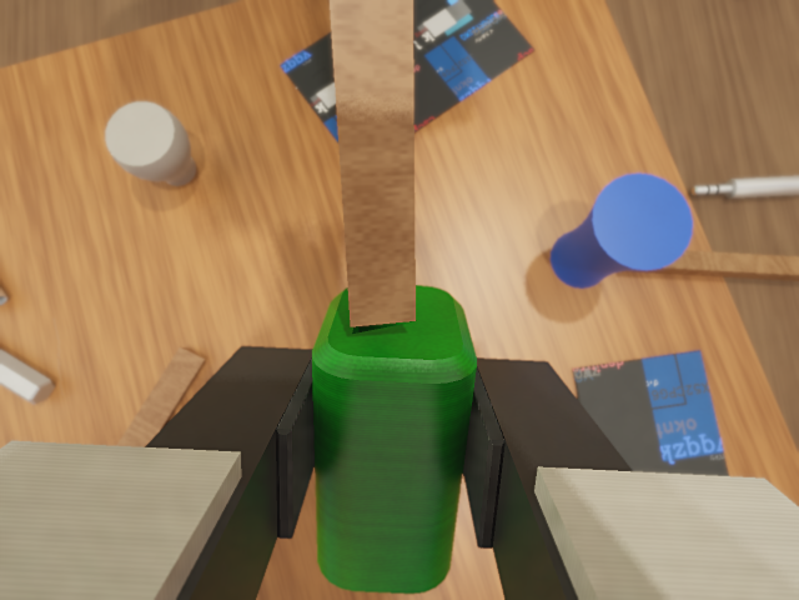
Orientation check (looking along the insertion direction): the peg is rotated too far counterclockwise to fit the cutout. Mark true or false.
False

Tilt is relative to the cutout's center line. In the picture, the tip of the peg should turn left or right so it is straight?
left

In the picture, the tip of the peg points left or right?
right

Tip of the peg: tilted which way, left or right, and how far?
4.0° to the right

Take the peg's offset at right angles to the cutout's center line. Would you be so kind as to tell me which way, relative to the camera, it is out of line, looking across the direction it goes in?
Toward the camera

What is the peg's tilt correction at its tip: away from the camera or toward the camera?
The tip needs 1.7° away from the camera.

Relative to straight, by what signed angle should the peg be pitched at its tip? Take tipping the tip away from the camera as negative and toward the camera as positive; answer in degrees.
-1.7°

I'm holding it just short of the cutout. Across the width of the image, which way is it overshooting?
To the right.
